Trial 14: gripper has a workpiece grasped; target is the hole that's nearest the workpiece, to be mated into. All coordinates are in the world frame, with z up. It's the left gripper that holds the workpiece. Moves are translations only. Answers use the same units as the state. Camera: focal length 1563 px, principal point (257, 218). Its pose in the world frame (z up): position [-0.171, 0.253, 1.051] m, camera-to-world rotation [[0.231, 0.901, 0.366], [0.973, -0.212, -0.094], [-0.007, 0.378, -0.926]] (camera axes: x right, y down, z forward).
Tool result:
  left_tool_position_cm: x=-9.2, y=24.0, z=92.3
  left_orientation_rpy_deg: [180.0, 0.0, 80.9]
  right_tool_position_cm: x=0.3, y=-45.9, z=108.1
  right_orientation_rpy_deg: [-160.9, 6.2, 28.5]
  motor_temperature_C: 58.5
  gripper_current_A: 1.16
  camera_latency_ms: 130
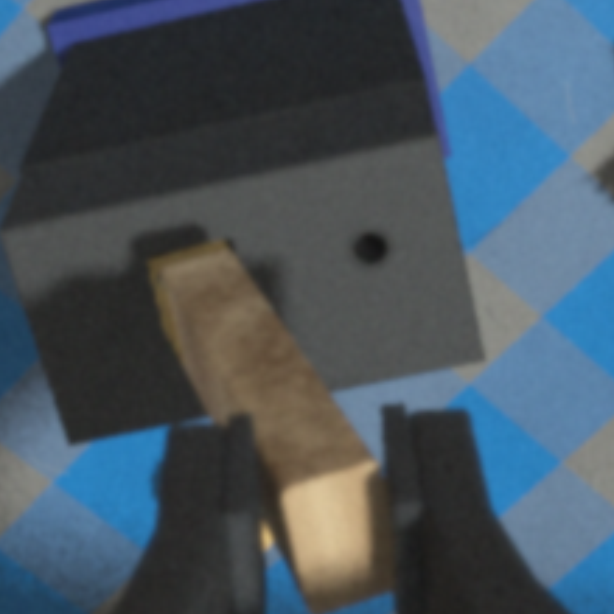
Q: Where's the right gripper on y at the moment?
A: -45.9

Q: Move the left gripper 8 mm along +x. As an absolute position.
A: x=-8.4, y=24.0, z=92.3

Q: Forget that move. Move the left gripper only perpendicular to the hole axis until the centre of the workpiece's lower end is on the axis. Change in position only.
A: x=0.4, y=0.0, z=0.0
